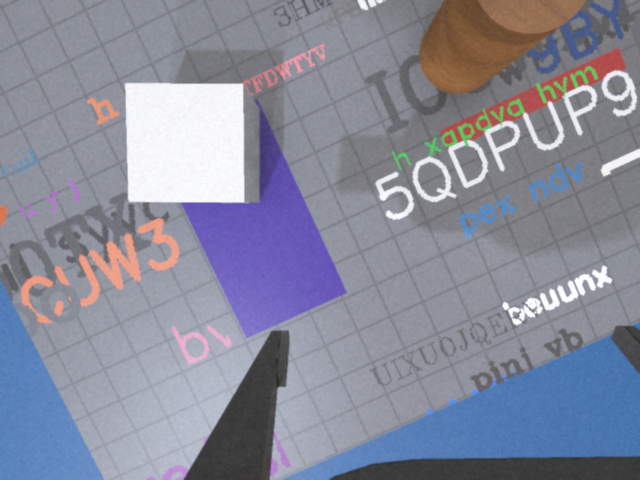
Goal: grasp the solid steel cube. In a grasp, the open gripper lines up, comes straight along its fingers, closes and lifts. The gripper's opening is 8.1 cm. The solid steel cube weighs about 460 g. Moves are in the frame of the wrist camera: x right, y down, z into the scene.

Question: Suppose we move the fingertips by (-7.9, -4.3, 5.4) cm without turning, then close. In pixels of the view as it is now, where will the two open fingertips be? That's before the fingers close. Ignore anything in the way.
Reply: (84, 187) and (303, 184)

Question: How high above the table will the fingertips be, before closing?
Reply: 2.3 cm

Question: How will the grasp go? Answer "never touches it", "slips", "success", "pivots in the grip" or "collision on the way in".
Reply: success

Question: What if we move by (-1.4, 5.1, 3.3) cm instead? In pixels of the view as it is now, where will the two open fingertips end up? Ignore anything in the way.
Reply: (253, 472) and (504, 469)
